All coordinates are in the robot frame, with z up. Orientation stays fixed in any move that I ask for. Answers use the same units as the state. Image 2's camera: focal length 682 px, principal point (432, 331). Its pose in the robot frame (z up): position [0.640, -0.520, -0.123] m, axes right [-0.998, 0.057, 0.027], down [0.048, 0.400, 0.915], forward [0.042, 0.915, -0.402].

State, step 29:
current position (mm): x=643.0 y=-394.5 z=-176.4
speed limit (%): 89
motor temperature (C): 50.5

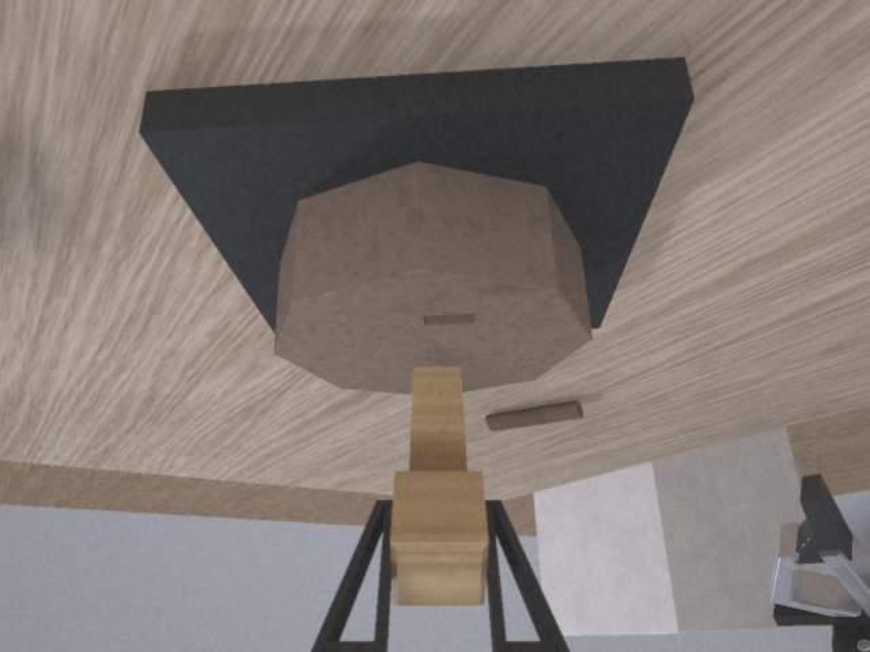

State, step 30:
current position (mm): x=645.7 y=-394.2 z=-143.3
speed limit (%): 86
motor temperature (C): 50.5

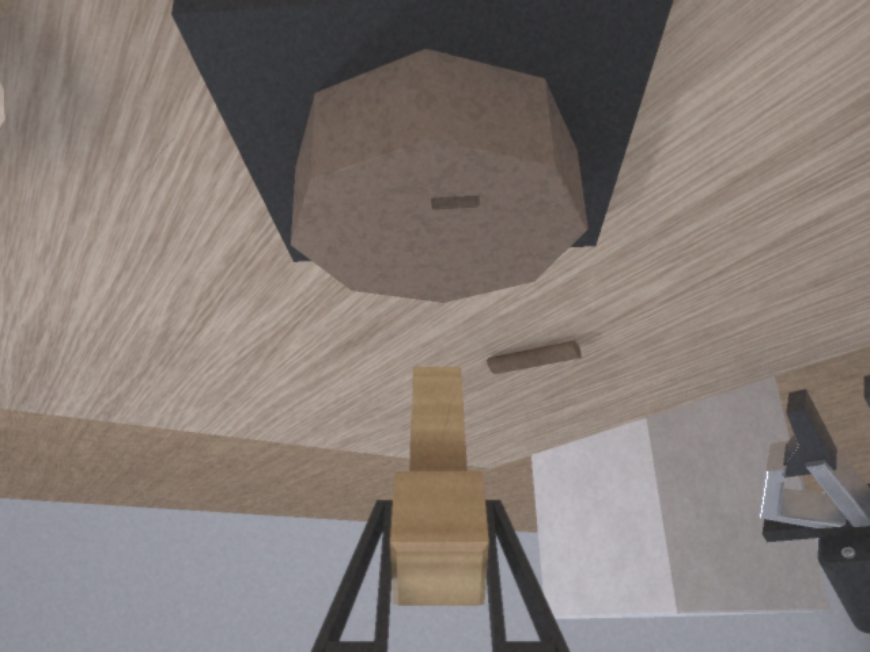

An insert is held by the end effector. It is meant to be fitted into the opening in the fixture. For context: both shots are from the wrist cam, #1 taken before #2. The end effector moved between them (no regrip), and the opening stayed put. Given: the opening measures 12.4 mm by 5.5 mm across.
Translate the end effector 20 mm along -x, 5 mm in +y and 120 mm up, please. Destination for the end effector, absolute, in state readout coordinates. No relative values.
x=625.7 y=-389.2 z=-23.3

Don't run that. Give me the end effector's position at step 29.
x=643.0 y=-394.5 z=-176.4
